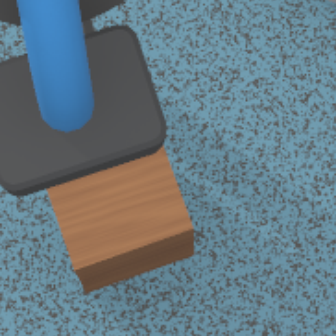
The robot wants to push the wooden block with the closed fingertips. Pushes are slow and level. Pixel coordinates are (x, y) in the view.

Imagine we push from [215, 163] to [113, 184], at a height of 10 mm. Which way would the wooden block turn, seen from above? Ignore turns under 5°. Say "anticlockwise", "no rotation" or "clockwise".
anticlockwise
